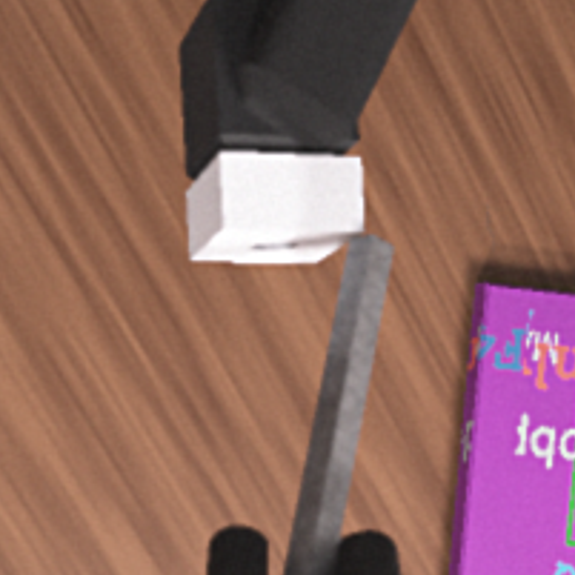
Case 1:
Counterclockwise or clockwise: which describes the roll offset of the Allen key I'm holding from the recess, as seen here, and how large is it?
Counterclockwise, 15.7°.
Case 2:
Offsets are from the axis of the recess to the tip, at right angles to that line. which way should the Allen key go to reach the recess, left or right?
left
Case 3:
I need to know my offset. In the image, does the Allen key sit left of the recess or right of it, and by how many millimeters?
Right of it, 10 mm
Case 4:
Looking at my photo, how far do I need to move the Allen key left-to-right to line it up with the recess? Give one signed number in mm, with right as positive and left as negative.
-10 mm
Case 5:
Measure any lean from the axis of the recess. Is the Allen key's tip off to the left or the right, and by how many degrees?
The right, 12.4°
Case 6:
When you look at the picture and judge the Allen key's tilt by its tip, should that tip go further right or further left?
The tip should go further left.
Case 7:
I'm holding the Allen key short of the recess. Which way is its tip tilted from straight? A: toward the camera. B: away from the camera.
B
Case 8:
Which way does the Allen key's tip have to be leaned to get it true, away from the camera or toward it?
Toward
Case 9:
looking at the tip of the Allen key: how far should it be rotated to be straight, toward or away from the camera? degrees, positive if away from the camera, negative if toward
-23.2°
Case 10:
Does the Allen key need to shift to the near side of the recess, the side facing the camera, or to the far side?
far
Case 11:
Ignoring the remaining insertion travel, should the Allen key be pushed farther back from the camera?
Yes.
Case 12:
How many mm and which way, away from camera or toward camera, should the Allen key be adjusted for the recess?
3 mm away from the camera.
